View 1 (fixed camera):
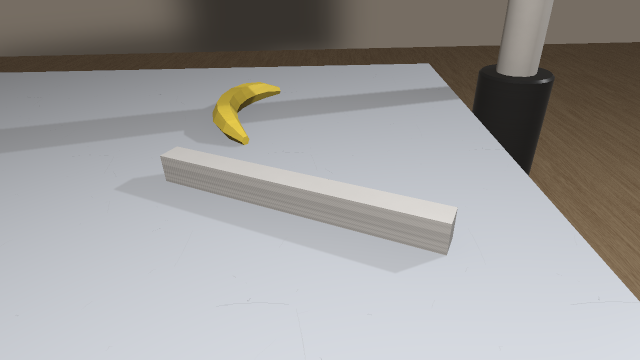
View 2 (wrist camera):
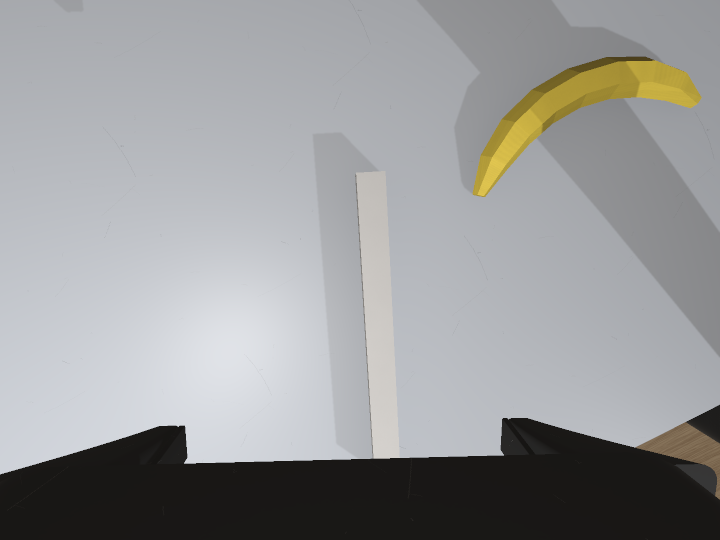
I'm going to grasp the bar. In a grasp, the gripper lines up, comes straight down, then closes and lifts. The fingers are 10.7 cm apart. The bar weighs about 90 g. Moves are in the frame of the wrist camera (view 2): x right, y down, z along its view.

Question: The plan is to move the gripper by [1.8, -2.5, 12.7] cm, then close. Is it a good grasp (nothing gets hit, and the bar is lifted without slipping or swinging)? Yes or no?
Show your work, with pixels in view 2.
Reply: Open fingertips: [299, 320] and [461, 318]
Their height above the table: 3.3 cm
Way in: clear.
Between the pads: nothing. They close 1.0 cm short of it.
Answer: No

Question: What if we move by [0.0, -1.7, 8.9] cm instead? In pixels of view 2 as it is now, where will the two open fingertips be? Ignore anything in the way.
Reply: [255, 342] and [445, 339]

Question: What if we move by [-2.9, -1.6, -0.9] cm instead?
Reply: [83, 403] and [422, 397]
